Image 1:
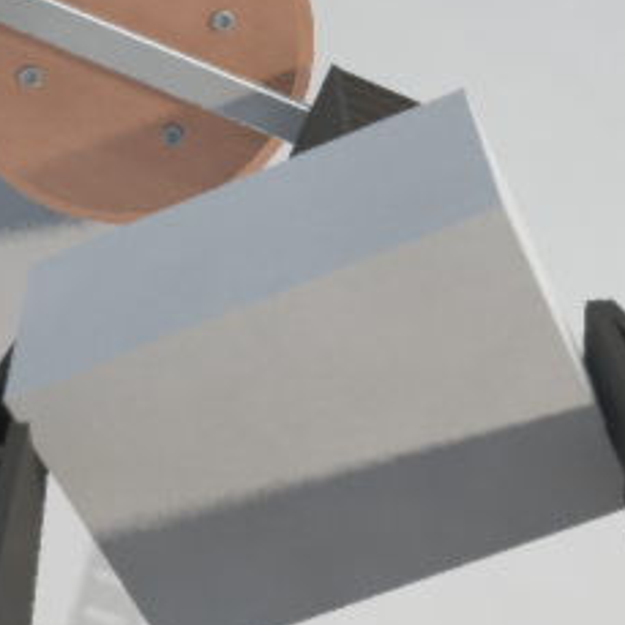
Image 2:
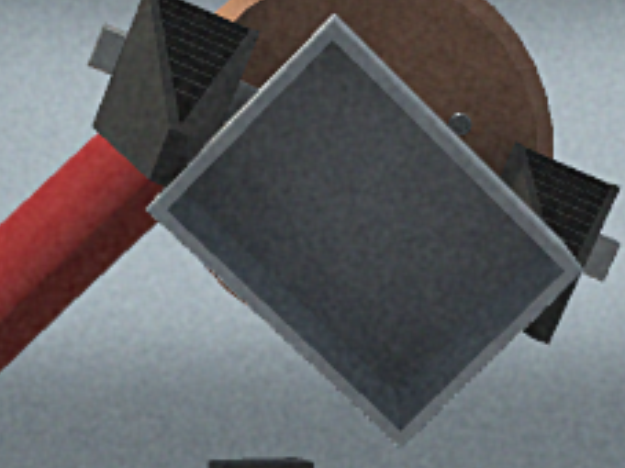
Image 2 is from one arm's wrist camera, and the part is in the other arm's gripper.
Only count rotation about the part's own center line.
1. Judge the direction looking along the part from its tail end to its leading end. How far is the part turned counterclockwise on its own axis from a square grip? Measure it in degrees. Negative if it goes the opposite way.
22
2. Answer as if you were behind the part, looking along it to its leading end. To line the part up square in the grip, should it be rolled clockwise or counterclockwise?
clockwise
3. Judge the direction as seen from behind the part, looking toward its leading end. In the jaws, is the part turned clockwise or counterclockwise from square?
counterclockwise
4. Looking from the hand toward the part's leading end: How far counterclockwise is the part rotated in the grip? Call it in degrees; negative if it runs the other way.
22
